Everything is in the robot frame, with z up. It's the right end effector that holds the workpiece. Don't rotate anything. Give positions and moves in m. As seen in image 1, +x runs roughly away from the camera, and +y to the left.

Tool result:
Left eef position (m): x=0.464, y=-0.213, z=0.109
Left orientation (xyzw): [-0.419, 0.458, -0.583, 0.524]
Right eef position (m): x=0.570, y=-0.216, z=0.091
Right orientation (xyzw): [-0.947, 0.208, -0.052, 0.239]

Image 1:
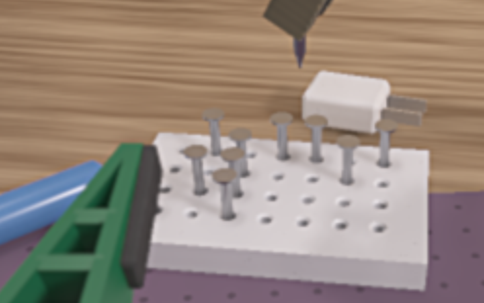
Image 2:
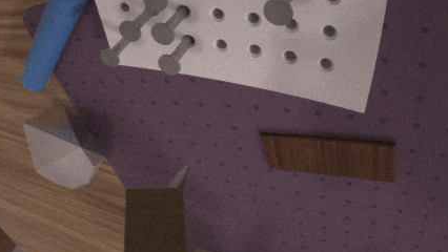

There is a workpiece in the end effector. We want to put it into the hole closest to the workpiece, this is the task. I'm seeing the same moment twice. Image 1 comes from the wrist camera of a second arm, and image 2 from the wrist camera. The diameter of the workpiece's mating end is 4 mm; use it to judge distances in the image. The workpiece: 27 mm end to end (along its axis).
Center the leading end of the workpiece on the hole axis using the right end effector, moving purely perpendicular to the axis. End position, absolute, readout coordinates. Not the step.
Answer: x=0.570, y=-0.216, z=0.091
